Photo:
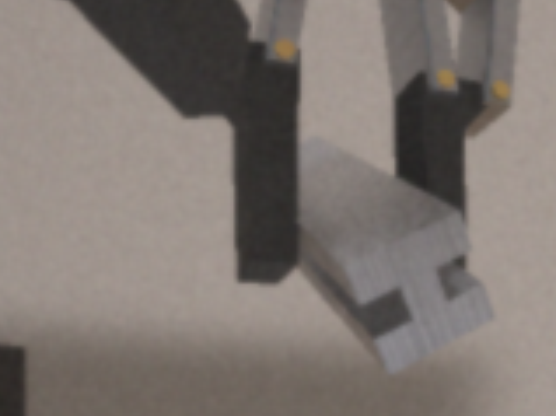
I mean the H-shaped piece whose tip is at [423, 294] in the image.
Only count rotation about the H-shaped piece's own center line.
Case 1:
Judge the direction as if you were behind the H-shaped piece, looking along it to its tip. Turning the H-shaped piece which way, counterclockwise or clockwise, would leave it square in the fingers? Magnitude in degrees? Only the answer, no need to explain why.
counterclockwise, 31°
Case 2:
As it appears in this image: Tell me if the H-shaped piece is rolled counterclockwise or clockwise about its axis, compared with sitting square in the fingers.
counterclockwise
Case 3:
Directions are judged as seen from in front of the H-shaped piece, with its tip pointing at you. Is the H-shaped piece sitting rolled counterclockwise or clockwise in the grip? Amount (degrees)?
counterclockwise, 31°
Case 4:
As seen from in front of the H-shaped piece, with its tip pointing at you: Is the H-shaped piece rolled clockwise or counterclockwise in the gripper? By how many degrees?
counterclockwise, 31°
